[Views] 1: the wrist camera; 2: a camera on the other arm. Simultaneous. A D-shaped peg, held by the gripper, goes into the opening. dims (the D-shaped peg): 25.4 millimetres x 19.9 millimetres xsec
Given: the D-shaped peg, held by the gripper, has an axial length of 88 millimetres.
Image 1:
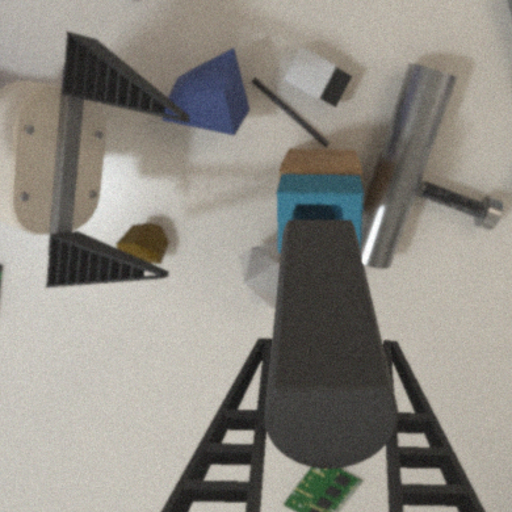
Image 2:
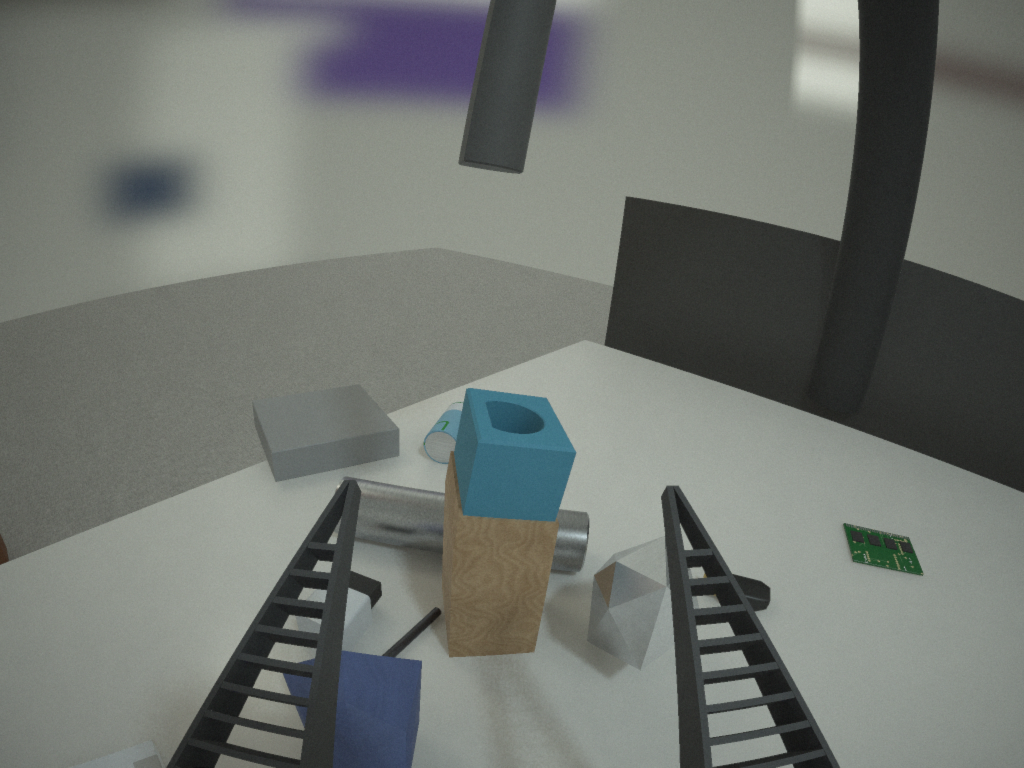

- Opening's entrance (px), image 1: (317, 218)
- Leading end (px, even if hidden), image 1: (319, 238)
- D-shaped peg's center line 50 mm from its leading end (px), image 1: (324, 315)
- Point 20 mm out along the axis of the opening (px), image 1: (317, 234)
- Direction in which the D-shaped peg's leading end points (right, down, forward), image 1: [-0.04, -0.38, 0.92]
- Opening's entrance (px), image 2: (509, 415)
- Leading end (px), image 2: (483, 166)
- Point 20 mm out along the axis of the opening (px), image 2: (521, 364)
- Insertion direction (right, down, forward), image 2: [-0.21, 0.91, 0.36]
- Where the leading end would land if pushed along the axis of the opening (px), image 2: (437, 405)
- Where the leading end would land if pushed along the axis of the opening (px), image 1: (321, 168)
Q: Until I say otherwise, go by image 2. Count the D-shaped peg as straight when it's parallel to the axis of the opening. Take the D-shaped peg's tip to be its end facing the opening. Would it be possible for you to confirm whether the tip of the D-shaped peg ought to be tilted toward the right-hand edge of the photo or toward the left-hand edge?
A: It ought to be tilted toward the left-hand edge.
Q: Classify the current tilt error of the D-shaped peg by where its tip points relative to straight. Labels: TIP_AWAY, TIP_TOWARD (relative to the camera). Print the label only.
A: TIP_TOWARD
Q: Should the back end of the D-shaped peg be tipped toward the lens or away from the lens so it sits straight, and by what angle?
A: Toward the lens, 2°
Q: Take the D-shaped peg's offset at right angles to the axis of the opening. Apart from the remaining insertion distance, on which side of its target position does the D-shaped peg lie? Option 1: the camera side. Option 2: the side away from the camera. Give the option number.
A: 1
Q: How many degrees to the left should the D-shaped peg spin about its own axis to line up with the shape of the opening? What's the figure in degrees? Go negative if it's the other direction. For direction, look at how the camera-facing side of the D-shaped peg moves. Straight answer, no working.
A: 0
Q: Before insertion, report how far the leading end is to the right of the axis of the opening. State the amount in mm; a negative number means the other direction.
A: -26
